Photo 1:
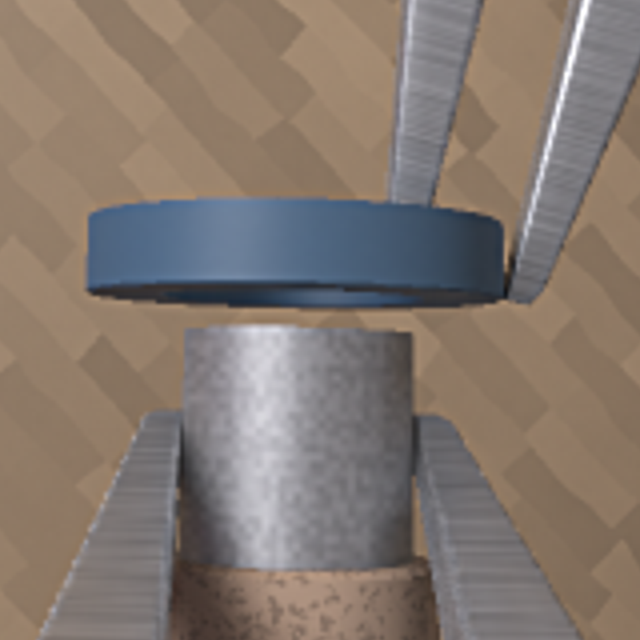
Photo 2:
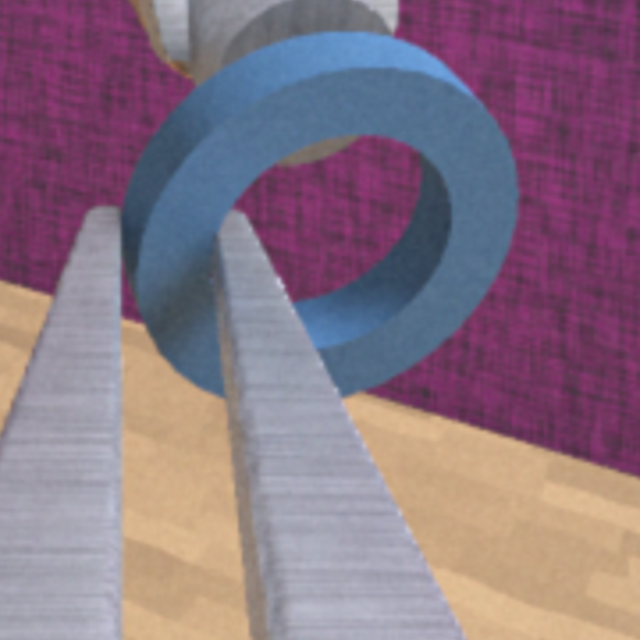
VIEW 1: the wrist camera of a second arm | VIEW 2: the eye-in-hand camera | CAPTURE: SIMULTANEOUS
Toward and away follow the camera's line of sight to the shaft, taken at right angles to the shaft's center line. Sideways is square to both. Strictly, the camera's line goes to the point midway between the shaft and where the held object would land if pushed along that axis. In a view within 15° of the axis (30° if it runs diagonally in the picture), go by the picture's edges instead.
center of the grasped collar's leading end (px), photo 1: (293, 298)
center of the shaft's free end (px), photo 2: (306, 80)
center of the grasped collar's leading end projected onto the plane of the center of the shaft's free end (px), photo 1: (293, 336)
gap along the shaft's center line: 0.004 m
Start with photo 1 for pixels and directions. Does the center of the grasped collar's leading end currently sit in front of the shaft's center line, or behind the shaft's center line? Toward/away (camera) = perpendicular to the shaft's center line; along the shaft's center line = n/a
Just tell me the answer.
behind
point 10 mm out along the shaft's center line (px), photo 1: (300, 229)
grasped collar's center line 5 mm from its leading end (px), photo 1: (294, 251)
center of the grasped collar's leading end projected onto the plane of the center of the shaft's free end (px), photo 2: (295, 181)
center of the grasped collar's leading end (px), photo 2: (307, 202)
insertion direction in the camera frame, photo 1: [-0.02, 0.97, -0.25]
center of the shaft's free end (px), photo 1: (298, 331)
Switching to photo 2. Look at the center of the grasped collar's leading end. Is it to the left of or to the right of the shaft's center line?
left
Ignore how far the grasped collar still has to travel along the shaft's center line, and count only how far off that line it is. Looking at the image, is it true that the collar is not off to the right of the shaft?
Yes
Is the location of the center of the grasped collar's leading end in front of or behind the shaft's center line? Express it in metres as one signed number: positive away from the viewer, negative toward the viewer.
0.011
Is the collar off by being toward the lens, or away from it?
Away from the lens, 11 mm.
